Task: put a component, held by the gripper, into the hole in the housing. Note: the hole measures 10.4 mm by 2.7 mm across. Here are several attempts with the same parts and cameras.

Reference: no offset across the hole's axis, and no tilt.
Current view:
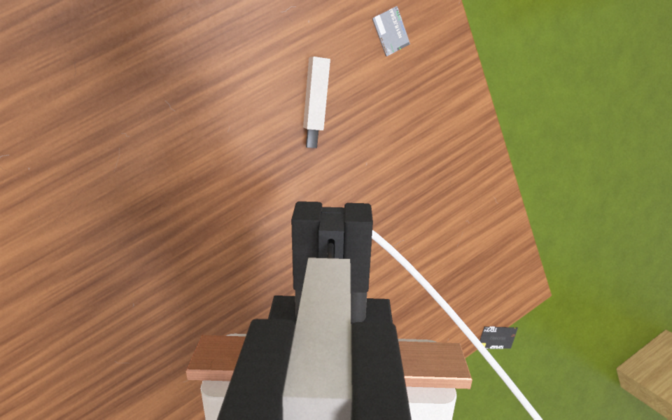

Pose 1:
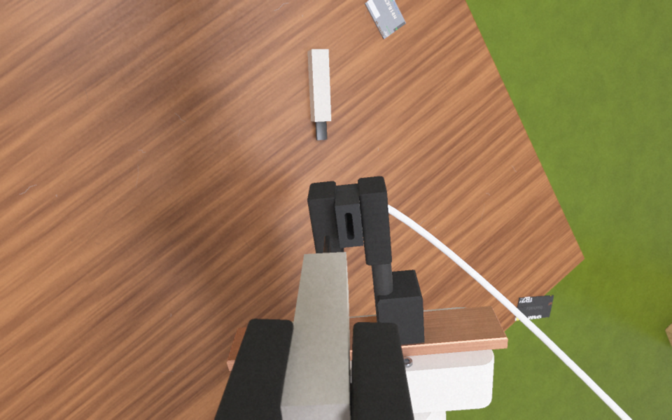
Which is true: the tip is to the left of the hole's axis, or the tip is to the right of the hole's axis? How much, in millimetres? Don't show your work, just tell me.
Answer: Left, 7 mm

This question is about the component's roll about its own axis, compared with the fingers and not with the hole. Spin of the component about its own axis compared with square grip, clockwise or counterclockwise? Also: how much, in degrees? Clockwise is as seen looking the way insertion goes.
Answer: Counterclockwise, 5°

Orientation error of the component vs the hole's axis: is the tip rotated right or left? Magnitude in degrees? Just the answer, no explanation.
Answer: Left, 1°

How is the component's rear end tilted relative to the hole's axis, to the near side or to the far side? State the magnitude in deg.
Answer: Far side, 3°
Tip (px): x=328, y=247
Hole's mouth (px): x=349, y=226
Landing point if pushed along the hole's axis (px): x=329, y=237

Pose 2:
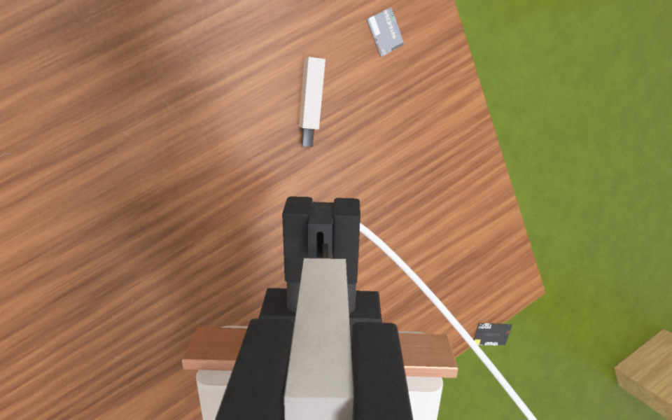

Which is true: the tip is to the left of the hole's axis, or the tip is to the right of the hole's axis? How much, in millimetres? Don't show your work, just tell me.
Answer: Right, 2 mm

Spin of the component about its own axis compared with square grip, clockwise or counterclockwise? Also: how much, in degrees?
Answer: 0°

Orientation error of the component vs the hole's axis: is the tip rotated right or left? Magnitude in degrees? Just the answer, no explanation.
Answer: Left, 2°

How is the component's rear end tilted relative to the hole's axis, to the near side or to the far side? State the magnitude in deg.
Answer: 0°
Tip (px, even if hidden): x=325, y=255
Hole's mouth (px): x=319, y=244
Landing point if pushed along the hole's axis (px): x=326, y=244

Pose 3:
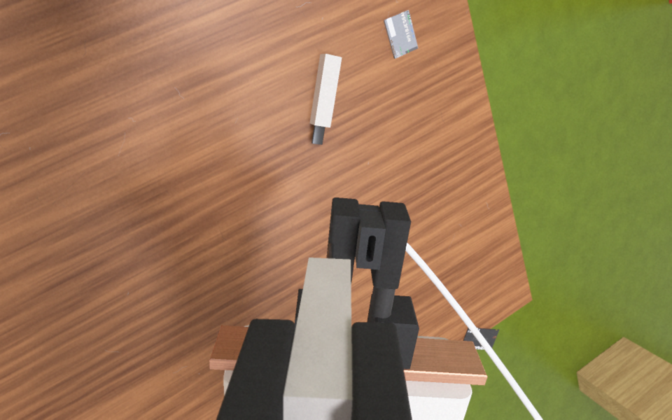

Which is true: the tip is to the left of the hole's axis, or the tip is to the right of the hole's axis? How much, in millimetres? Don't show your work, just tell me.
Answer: Left, 14 mm

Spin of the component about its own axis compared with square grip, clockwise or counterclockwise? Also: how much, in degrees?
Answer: Clockwise, 1°

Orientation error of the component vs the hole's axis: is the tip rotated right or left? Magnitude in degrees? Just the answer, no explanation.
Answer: Right, 2°

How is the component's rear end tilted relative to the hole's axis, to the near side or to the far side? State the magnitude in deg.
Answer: Near side, 1°
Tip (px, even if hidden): x=330, y=255
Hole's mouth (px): x=370, y=248
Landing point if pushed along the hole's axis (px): x=330, y=247

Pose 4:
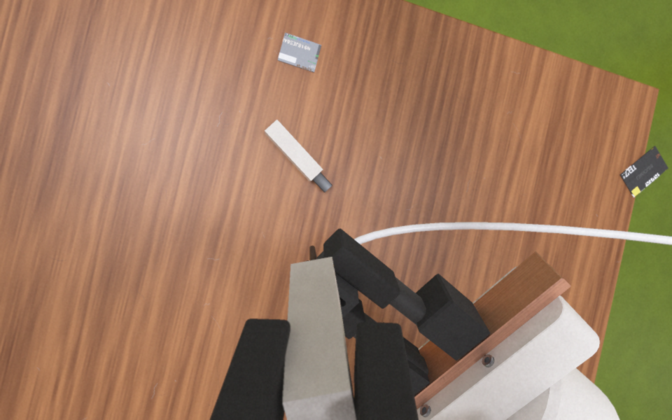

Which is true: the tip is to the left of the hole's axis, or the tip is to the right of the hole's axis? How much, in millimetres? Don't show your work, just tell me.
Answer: Left, 8 mm

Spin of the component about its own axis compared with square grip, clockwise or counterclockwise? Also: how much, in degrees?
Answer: Counterclockwise, 10°

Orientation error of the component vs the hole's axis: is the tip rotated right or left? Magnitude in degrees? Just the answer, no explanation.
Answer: Left, 4°

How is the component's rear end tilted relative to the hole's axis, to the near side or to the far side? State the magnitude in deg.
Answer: 0°
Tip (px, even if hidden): x=314, y=257
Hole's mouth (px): x=334, y=296
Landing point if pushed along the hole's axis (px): x=314, y=257

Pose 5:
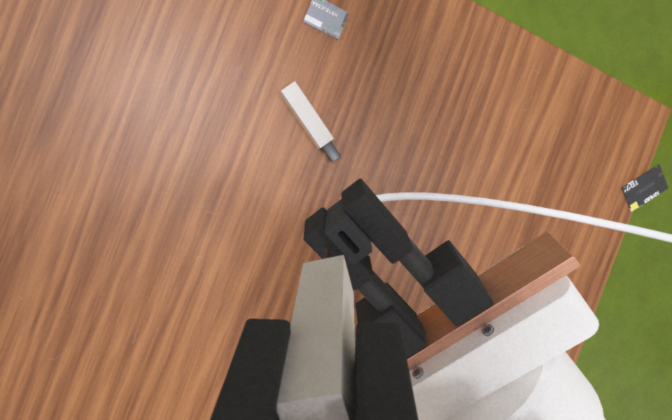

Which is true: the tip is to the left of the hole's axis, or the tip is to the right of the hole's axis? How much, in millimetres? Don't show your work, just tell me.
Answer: Left, 6 mm

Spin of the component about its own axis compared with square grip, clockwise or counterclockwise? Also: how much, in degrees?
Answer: Counterclockwise, 15°

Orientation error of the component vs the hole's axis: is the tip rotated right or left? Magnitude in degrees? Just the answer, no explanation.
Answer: 0°

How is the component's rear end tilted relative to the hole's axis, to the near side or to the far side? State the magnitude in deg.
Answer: 0°
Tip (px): x=330, y=255
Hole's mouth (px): x=348, y=242
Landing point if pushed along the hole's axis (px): x=331, y=247

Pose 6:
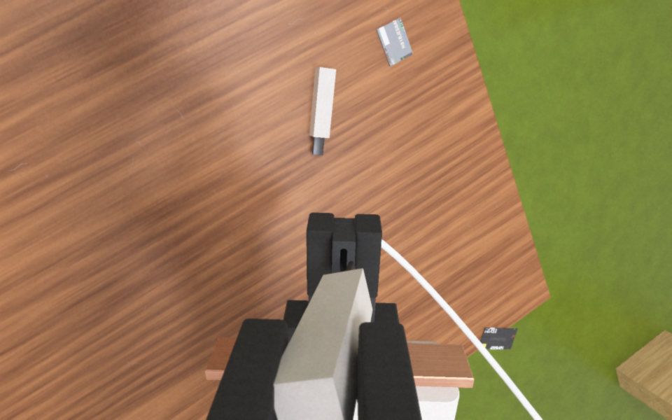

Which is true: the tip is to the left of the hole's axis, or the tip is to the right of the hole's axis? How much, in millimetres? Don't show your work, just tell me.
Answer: Right, 4 mm

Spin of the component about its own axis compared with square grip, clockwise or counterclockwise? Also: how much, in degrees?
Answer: Counterclockwise, 15°

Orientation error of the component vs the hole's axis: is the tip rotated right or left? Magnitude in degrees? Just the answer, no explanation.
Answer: Right, 8°

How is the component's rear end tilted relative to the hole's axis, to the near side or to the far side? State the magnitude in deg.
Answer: Near side, 8°
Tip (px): x=354, y=273
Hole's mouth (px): x=343, y=261
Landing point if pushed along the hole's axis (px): x=353, y=257
